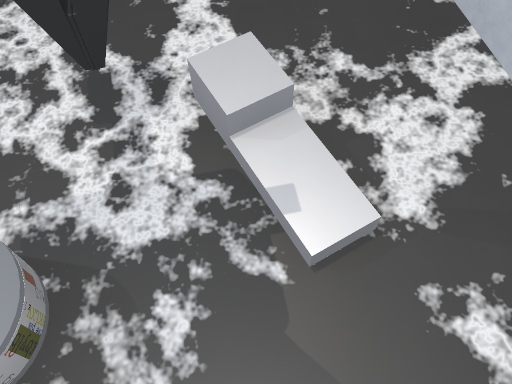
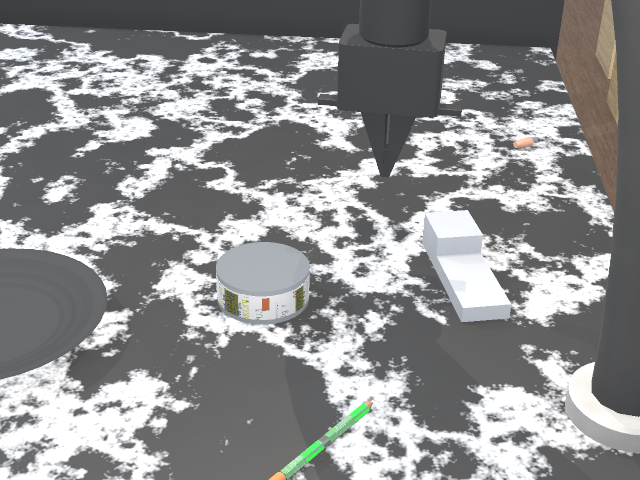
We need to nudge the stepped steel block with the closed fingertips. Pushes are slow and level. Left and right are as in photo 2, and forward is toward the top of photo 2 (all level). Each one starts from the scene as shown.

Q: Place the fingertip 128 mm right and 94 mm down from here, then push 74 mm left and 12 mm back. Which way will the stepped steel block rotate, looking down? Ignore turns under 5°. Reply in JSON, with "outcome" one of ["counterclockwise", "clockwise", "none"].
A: {"outcome": "clockwise"}

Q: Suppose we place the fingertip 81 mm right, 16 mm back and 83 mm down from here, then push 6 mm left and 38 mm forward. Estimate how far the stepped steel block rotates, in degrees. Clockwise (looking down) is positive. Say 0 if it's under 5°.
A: 0

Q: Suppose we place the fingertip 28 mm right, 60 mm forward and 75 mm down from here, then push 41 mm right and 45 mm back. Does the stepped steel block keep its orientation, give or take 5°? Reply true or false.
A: false

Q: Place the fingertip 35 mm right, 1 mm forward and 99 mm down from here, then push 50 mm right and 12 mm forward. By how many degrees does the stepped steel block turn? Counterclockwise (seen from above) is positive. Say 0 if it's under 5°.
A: -20

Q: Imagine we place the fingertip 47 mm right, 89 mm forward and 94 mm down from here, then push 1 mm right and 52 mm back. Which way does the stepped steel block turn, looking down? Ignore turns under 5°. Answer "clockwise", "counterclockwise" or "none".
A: counterclockwise

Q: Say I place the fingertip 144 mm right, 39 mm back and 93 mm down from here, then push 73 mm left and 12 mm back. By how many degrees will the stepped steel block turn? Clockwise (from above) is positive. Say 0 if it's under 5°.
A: 28

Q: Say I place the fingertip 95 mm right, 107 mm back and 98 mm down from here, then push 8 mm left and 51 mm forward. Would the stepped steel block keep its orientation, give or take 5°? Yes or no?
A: Yes

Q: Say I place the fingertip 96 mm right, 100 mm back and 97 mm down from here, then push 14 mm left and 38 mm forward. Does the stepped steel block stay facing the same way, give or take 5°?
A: Yes.

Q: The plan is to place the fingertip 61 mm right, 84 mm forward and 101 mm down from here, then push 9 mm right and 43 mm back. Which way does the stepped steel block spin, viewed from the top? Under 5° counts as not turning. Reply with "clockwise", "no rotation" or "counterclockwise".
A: no rotation

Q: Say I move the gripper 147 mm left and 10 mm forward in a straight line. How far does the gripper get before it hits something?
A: All the way

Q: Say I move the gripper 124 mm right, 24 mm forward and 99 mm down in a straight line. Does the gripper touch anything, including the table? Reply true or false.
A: true

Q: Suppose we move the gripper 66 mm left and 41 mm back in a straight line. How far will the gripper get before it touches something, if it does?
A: All the way
